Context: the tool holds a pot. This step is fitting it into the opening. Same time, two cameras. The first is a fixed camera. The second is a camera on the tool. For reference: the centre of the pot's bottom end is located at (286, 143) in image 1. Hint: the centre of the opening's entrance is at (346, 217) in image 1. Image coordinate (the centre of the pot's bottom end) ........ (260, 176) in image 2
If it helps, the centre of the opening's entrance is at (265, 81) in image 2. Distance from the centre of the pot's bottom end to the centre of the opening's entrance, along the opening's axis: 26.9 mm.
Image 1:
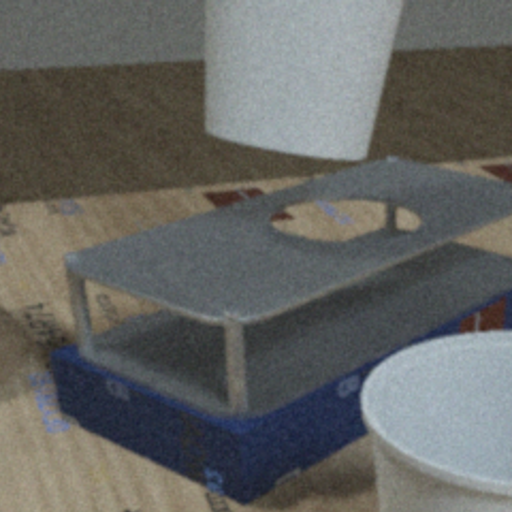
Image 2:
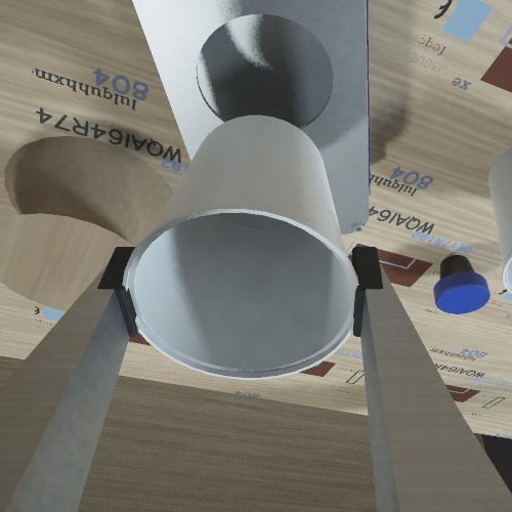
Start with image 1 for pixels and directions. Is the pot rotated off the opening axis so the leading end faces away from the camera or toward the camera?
toward
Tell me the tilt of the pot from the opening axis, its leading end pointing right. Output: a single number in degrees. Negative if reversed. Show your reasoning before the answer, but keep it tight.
Leading end at (286, 143)
30 mm back along its center line: (299, 37)
If it were straight, that would be at (282, 37)
The difference has a component of 16.0 px right
At about 3.43 px/mm, that's 16.0 / 3.43 = 4.7 mm
Its tail end leans asin(4.7 / 30) = 9° that way, so its leading end points left
Answer: -9
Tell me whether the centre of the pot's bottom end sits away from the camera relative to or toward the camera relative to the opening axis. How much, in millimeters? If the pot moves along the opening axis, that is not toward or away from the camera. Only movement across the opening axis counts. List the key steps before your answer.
Image 1: leading end at (286, 143), opening at (346, 217)
Image 2: leading end at (260, 176), opening at (265, 81)
Let g be the gap along the axis, d the offset away from image 1's camera, and s the offset to the right in image 1
s ≈ -18.4 mm
In image 1 it looks 21.5 mm out along the axis: 0.96 g + 0.29 d + 0.01 s = 21.5
In image 2 it looks 1.1 mm across the axis (right is positive): -0.83 d + 0.56 s = 1.1
Solving: g = 26.7 mm, d = -13.7 mm
Answer: 13.7 mm toward
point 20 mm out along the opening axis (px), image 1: (345, 155)
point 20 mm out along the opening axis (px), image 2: (262, 114)
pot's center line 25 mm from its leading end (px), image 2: (255, 214)
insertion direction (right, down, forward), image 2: [0.00, -0.78, 0.62]
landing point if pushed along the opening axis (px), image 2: (263, 131)
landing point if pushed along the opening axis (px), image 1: (289, 230)
